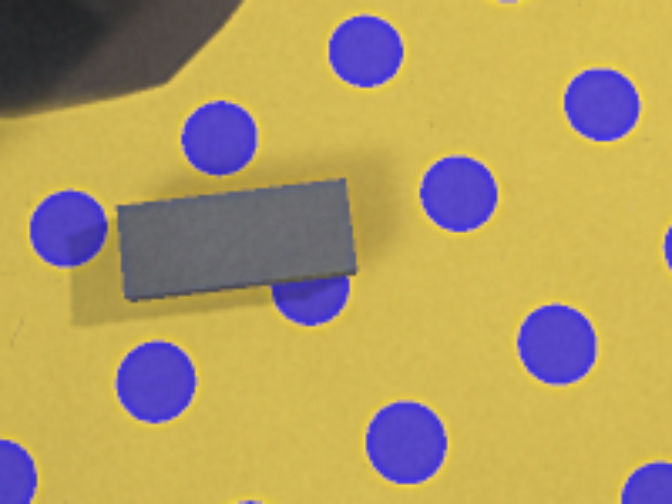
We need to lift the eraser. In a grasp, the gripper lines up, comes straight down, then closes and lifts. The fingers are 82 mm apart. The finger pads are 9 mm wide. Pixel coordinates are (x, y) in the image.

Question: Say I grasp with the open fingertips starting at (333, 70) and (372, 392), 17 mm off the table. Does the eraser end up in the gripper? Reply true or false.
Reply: false
